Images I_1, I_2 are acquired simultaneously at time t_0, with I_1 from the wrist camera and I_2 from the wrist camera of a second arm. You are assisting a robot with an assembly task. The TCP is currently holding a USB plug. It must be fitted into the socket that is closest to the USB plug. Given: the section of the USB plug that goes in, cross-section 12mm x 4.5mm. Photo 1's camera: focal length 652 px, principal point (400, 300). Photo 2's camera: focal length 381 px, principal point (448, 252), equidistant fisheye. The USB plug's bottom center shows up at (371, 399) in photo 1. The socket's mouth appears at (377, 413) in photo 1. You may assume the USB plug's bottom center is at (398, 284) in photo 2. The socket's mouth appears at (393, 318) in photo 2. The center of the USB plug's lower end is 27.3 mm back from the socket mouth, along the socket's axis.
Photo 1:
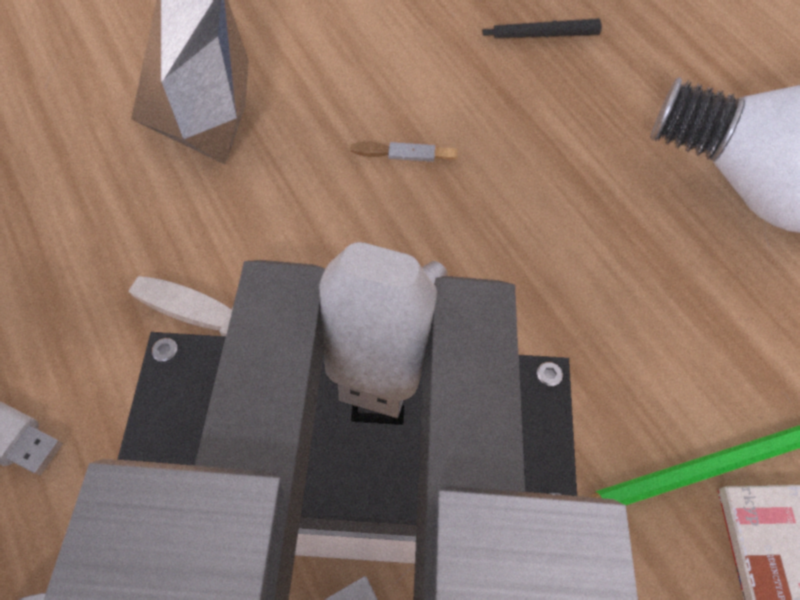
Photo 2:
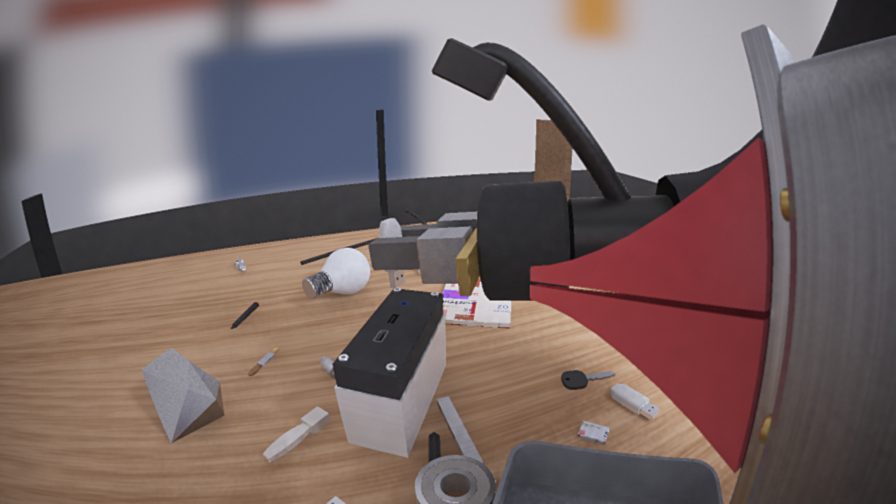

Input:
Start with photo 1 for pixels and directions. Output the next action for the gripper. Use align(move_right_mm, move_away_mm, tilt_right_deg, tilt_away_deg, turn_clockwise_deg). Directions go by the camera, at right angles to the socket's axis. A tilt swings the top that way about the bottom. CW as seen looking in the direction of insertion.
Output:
align(1.2, 5.6, -4, -6, -13)
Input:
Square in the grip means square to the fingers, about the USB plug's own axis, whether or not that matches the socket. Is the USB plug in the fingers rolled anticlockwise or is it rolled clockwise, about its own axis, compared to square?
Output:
clockwise
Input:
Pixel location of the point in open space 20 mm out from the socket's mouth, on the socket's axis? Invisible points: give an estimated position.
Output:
(375, 384)
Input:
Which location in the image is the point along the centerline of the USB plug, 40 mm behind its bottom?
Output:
(378, 281)
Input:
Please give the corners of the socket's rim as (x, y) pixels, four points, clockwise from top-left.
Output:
(352, 401), (404, 404), (403, 425), (350, 421)
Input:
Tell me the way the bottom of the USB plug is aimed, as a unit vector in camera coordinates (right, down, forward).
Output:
[-0.06, 0.55, 0.83]
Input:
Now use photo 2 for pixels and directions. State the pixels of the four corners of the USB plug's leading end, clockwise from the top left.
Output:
(390, 288), (400, 281), (405, 281), (396, 288)
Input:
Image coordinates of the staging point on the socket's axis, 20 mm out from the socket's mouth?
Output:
(391, 293)
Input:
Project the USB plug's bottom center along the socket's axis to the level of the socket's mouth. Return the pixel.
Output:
(400, 319)
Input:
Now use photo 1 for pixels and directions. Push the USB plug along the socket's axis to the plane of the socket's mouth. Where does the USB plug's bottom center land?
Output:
(374, 437)
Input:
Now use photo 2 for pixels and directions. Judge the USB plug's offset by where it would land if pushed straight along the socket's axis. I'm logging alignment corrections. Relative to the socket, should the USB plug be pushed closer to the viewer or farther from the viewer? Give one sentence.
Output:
It should be pushed farther from the viewer.
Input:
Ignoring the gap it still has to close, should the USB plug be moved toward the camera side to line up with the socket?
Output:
No
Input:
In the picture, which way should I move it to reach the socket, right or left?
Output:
left
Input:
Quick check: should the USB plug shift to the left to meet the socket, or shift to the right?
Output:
It should shift to the left.
